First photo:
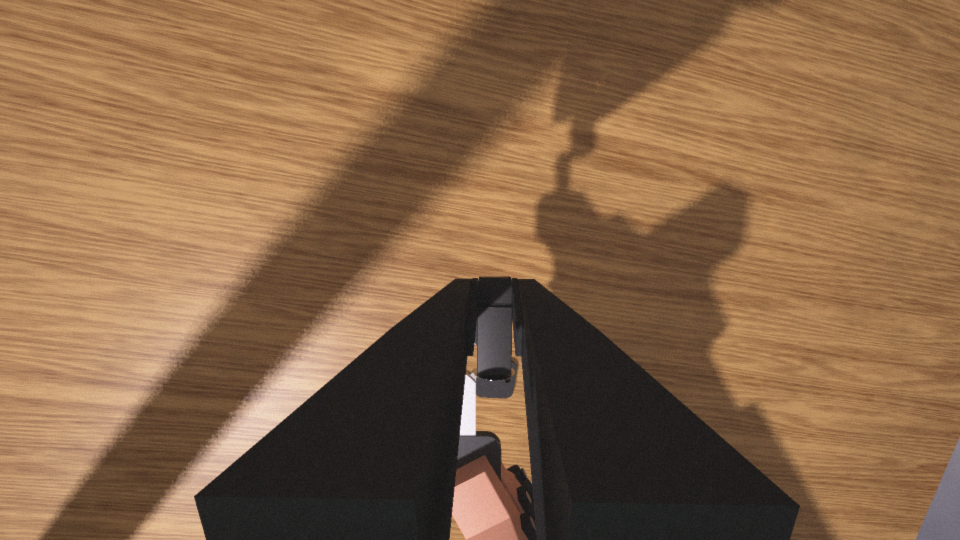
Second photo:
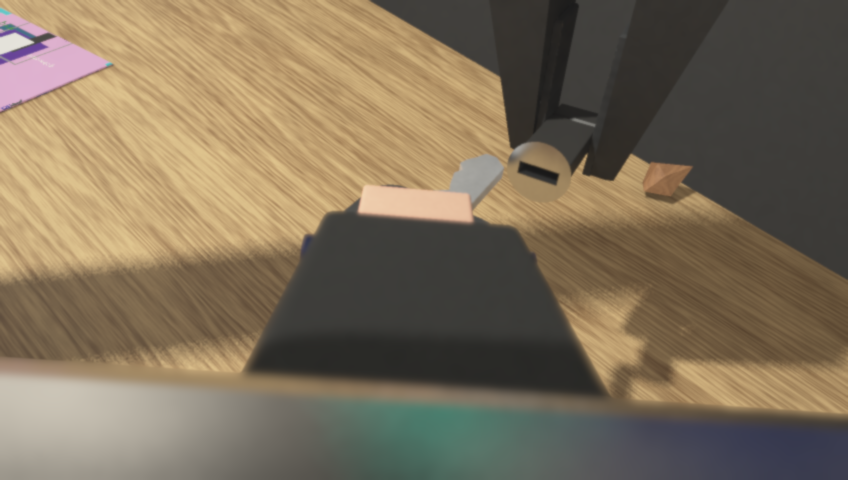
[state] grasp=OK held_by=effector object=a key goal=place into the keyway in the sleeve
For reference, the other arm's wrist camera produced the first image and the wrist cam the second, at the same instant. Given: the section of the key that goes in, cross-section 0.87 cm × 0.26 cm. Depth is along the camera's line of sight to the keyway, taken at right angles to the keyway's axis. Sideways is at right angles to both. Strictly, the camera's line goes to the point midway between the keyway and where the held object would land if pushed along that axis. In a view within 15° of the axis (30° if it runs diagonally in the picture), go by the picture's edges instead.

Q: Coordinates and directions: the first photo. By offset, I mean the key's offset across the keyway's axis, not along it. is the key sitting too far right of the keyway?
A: no
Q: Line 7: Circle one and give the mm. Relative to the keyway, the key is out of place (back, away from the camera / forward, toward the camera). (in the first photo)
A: Back, away from the camera, 1 mm
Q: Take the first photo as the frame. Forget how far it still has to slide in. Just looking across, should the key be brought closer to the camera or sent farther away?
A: closer
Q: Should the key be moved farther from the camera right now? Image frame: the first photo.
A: No
